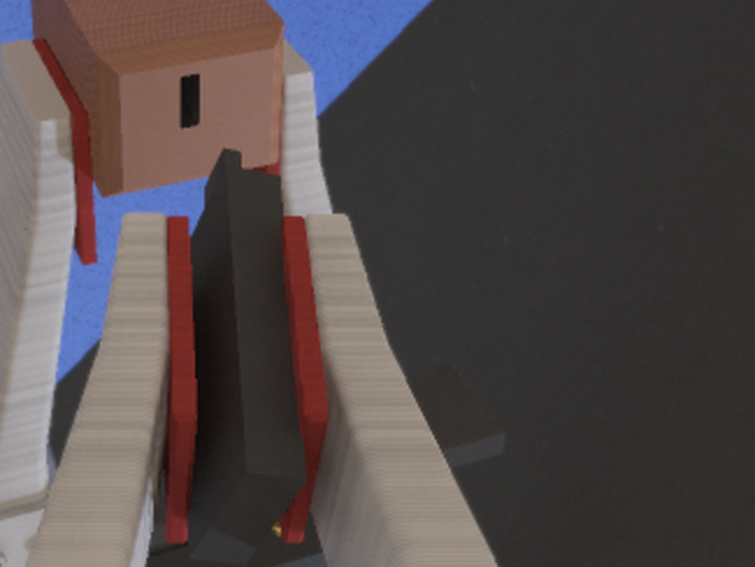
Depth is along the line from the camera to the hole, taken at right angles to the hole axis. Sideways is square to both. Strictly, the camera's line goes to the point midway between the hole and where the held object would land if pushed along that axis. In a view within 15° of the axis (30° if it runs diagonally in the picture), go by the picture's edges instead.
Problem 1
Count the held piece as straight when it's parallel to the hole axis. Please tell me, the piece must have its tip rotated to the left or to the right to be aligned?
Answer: To the left.
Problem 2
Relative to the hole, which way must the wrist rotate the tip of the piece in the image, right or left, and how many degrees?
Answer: Left, 21 degrees
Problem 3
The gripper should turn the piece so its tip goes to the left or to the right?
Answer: So the tip goes to the left.
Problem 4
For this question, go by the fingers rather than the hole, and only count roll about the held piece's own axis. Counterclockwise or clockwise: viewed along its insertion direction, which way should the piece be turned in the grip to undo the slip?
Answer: It should be turned counterclockwise in the grip.
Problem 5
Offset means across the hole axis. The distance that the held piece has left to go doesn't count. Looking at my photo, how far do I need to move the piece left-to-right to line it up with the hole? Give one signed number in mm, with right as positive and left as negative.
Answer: +1.3 mm
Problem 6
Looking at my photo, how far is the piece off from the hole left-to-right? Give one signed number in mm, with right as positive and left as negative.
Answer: -1.3 mm
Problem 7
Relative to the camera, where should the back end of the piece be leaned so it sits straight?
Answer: Toward the camera
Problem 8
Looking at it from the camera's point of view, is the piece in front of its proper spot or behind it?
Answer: behind
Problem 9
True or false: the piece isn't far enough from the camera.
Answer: False
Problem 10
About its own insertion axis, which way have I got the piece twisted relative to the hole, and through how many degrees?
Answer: Clockwise, through 16 degrees.
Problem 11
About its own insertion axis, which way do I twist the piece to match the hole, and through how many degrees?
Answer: Counterclockwise, through 16 degrees.
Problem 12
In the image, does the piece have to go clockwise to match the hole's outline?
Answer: No.
